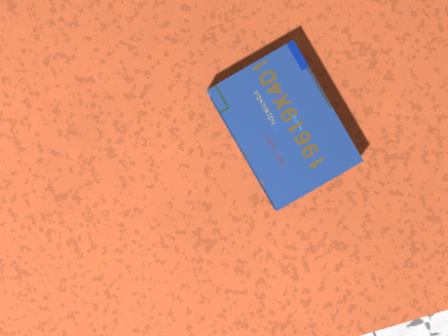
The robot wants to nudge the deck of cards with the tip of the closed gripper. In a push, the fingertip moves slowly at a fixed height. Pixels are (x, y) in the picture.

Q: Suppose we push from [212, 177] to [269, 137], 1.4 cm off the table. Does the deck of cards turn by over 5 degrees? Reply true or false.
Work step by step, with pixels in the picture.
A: In the picture, it goes mostly right.
The center of mass is at [283, 125].
The push's line passes through the center of mass.
Pushing right, through the center of mass, slides it with almost no turn.
Answer: false
